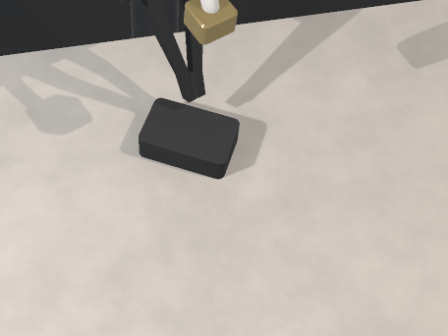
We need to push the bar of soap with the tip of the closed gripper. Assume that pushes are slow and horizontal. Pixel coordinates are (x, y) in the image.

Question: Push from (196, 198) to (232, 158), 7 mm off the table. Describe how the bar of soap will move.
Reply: It slides, and turns counterclockwise by about 35° (seen from above).
